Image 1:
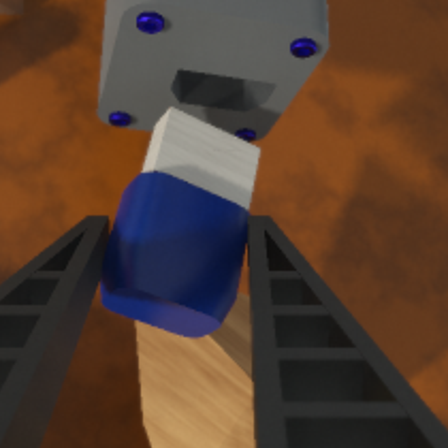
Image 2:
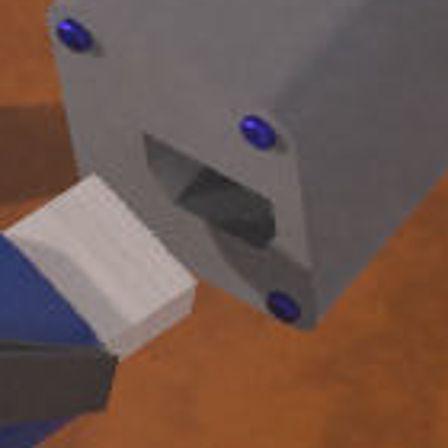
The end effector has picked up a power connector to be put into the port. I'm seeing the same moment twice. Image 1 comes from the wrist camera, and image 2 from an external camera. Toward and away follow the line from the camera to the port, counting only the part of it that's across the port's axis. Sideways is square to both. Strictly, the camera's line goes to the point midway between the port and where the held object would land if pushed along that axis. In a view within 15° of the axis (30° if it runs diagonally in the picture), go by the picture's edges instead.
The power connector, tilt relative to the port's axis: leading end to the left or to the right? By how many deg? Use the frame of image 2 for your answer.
Right, 13 deg
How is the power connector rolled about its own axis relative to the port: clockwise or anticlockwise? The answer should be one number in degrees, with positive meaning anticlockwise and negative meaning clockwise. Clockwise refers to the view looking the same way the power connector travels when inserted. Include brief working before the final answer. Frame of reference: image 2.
Across its leading end, its midline runs from (92, 198) to (193, 306)
Matched to the port, that would run from (91, 208) to (193, 297)
So it's rolled about 12° clockwise
=> -12
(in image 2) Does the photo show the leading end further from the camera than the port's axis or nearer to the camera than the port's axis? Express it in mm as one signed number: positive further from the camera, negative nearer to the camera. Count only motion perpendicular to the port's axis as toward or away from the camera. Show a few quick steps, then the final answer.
Image 2: leading end at (142, 252), port at (211, 196)
Image 1: leading end at (202, 141), port at (220, 92)
Let g be the gap along the axis, d the offset away from image 2's camera, and s the offset to the right in image 2
s ≈ -2.0 mm
In image 2 it looks 12.0 mm out along the axis: 0.9 g + 0.43 d = 12.0
In image 1 it looks -3.8 mm across the axis (right is positive): -0.68 d + 0.73 s = -3.8
Solving: g = 11.7 mm, d = 3.4 mm
=> 3.4
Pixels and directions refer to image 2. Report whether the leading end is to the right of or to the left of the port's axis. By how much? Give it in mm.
Left, 2.0 mm
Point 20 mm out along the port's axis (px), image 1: (219, 173)
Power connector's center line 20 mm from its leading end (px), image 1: (184, 218)
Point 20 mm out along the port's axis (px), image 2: (122, 295)
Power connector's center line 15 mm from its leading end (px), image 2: (56, 309)
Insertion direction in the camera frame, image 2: [0.53, -0.64, 0.56]
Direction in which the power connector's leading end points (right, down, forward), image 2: [0.69, -0.47, 0.54]
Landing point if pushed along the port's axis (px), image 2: (193, 195)
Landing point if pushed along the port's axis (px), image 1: (203, 95)
